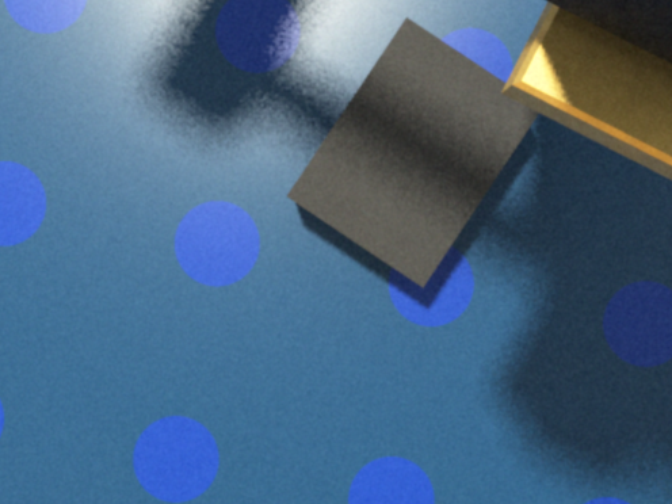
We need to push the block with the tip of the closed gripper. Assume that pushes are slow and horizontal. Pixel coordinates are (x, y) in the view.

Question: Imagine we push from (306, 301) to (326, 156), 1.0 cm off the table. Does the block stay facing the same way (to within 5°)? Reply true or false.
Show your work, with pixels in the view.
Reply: In the view, it goes mostly up.
The center of mass is at (412, 154).
The push's line passes left of the center of mass.
Pushing up, left of the center of mass, turns it clockwise.
Answer: false
